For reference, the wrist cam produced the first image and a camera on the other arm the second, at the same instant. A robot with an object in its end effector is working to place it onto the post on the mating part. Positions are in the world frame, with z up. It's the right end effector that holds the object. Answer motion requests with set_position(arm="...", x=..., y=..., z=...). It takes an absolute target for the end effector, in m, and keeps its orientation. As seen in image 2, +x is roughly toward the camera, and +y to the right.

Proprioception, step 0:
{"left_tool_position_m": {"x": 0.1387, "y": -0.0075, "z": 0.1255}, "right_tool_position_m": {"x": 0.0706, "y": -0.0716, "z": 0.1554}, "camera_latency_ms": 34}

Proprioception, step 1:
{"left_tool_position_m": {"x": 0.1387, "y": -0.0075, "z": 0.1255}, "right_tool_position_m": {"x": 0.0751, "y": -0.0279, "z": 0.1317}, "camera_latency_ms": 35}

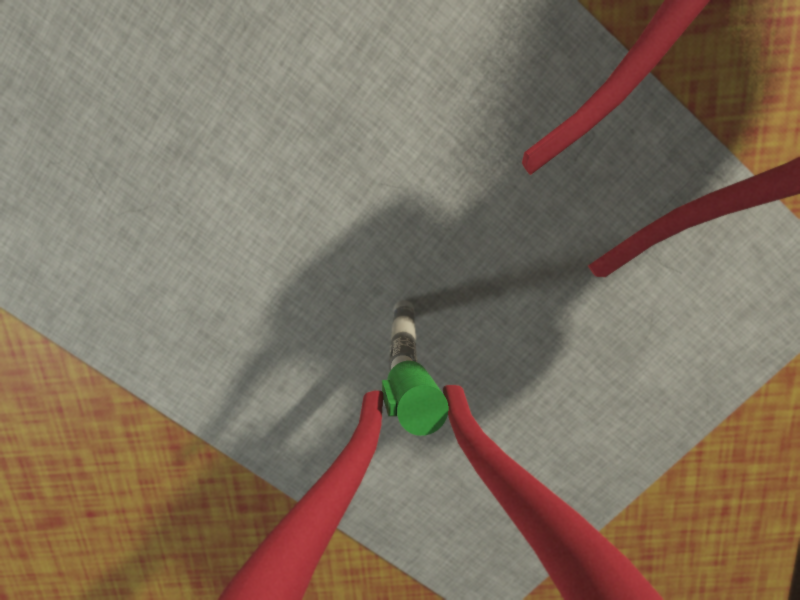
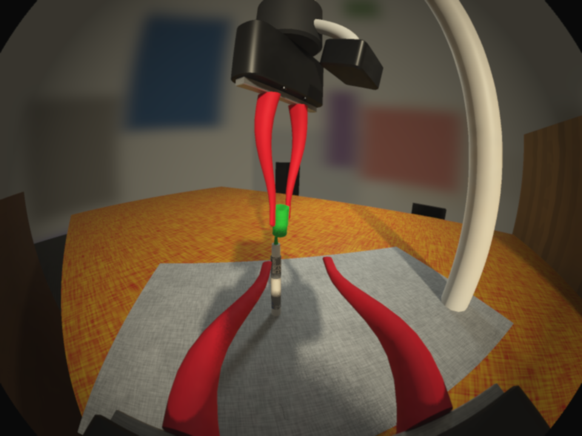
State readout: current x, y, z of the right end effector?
{"x": 0.0751, "y": -0.0279, "z": 0.1317}
